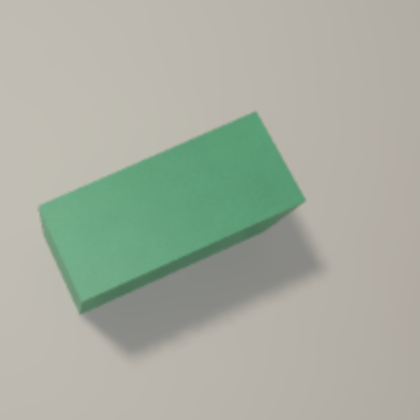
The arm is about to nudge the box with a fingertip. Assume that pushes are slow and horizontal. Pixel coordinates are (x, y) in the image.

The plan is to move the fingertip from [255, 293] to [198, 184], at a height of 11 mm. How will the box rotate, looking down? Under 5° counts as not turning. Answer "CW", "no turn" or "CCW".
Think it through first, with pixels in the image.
In the image, it goes mostly up.
The center of mass is at [162, 219]. Projected to the push's height, it's at [158, 225].
The push's line passes right of the center of mass.
Pushing up, right of the center of mass, turns it counterclockwise.
Answer: CCW
